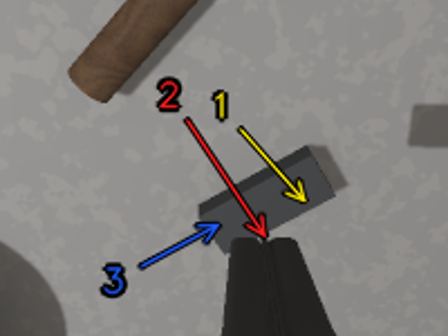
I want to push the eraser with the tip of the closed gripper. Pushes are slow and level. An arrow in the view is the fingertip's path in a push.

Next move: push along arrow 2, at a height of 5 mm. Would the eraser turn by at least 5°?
Yes.
